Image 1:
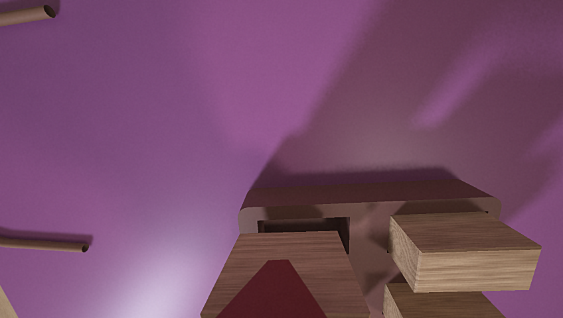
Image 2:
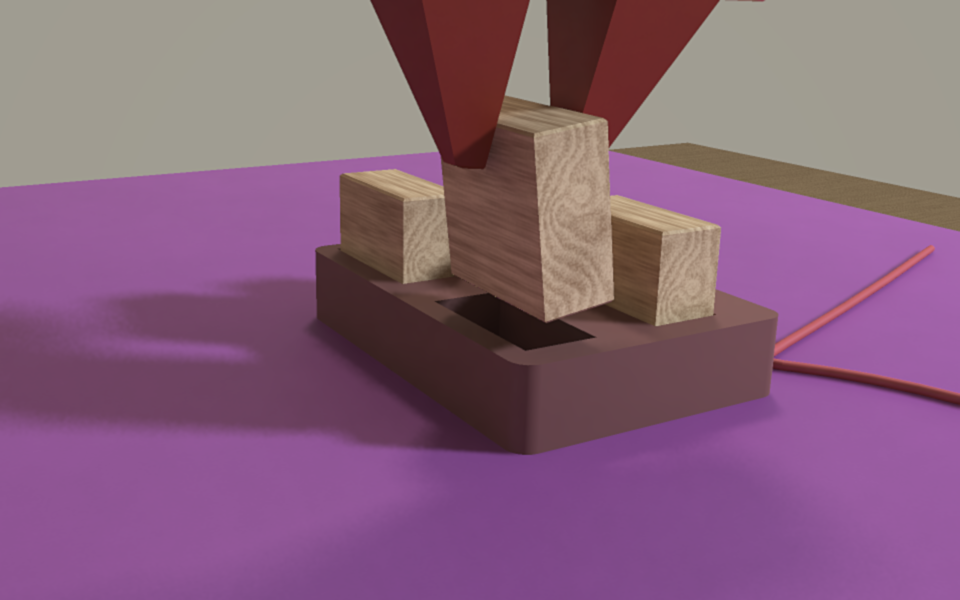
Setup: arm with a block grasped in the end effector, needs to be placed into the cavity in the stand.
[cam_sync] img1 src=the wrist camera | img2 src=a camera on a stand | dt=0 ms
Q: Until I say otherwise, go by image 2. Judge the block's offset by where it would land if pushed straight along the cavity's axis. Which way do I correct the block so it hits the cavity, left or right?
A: left
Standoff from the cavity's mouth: 9.5 mm

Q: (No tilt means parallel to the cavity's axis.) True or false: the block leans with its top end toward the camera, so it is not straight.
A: True
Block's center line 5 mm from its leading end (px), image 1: x=288, y=259

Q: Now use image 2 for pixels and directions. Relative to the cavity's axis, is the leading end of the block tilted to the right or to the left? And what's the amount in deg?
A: 6° right

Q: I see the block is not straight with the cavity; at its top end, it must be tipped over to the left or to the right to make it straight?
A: It must be tipped to the right.
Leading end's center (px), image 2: x=529, y=288
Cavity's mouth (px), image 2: x=511, y=318
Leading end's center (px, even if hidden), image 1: x=289, y=252
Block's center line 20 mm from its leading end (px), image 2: x=523, y=207
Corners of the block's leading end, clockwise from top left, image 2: x=455, y=275, x=514, y=259, x=609, y=302, x=546, y=322
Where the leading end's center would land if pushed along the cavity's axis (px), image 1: x=289, y=238
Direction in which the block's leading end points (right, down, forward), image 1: [0.06, -0.15, 0.99]
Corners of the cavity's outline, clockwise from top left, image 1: x=257, y=220, x=349, y=216, x=349, y=254, x=261, y=257
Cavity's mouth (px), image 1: x=303, y=237

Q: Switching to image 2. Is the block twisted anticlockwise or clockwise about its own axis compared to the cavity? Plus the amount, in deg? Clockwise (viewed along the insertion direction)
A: 0°
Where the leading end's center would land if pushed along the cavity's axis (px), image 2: x=527, y=326

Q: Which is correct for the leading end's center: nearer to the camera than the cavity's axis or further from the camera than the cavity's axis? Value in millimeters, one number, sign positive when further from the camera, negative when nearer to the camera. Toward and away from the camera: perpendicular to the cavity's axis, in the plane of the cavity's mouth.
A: -5.7

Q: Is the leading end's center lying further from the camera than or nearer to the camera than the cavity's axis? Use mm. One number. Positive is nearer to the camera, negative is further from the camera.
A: 5.7
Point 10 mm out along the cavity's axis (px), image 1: x=305, y=252

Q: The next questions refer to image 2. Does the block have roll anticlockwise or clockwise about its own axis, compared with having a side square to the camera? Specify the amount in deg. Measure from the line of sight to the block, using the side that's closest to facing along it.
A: 33° anticlockwise

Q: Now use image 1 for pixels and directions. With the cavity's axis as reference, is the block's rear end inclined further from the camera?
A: No
